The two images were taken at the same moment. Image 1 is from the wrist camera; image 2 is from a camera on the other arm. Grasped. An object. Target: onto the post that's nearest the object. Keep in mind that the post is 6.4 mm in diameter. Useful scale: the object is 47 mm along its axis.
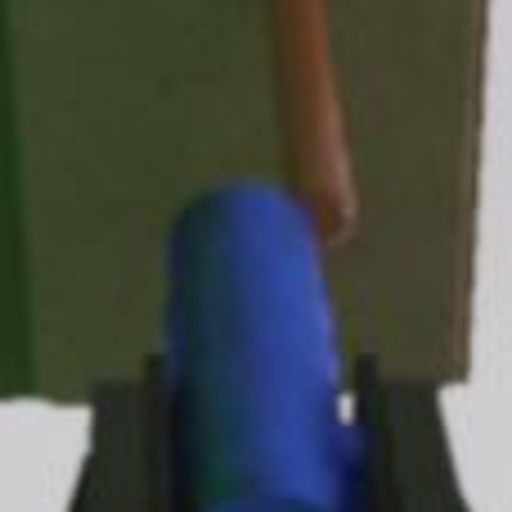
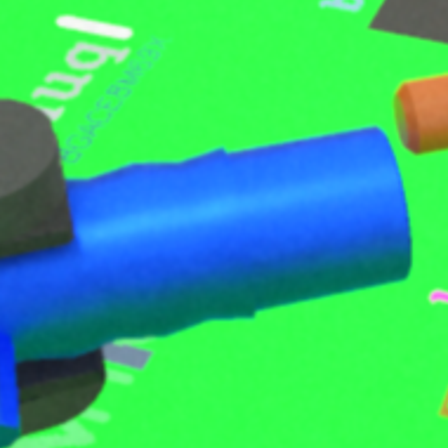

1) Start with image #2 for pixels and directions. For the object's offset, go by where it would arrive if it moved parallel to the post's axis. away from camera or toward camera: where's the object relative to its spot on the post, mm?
away from camera, 4 mm
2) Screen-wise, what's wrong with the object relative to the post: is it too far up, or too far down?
It's too far down on the screen.
